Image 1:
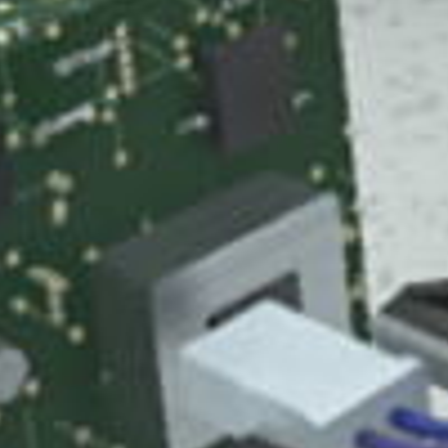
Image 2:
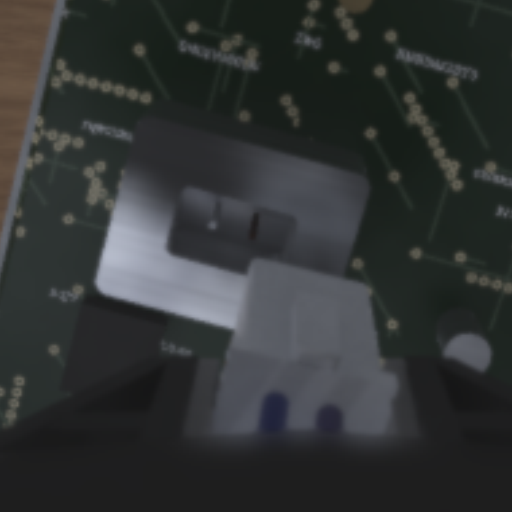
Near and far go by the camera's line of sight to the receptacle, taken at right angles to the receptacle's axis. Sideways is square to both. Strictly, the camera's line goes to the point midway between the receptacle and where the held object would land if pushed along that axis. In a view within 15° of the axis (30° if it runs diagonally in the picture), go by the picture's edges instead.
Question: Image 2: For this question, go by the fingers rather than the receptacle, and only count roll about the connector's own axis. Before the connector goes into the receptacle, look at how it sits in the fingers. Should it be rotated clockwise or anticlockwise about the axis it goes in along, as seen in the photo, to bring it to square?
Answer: It should be rotated anticlockwise.
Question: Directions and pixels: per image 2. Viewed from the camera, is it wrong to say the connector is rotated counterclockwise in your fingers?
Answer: Yes
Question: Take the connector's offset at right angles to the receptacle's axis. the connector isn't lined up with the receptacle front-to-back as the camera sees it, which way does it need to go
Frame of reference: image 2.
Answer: forward, toward the camera
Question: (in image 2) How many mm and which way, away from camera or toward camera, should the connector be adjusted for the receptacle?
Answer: 4 mm toward the camera.
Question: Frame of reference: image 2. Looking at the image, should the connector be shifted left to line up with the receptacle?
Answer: Yes
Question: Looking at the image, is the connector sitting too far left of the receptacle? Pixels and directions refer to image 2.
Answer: No
